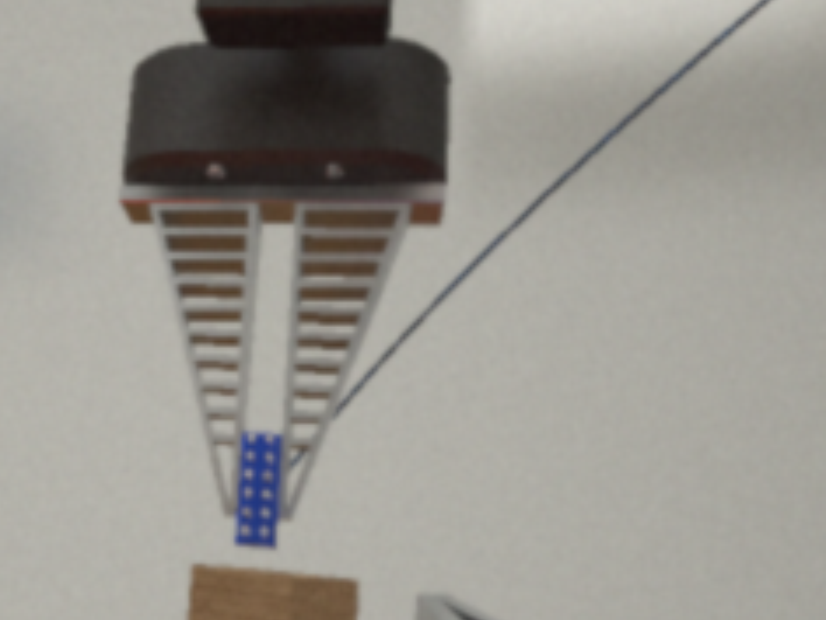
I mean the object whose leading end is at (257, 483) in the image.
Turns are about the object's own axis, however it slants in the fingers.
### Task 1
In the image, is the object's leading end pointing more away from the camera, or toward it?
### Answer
Toward
